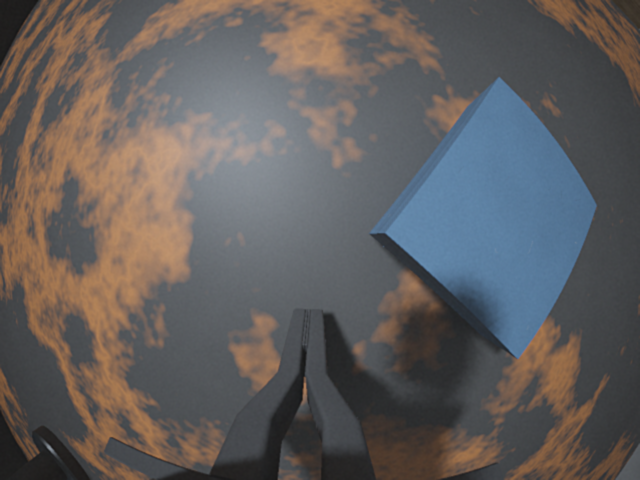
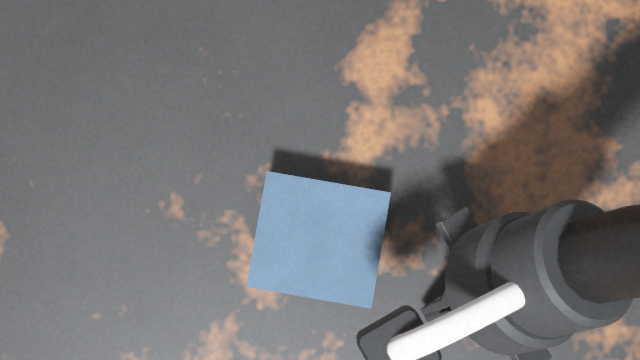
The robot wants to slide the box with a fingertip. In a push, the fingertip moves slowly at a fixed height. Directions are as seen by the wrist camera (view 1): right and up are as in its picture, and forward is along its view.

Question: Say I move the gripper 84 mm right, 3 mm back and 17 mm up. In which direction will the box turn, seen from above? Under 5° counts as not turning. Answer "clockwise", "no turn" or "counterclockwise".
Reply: counterclockwise

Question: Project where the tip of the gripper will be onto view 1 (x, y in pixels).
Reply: (504, 277)

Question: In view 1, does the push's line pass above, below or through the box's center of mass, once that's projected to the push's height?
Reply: Below it
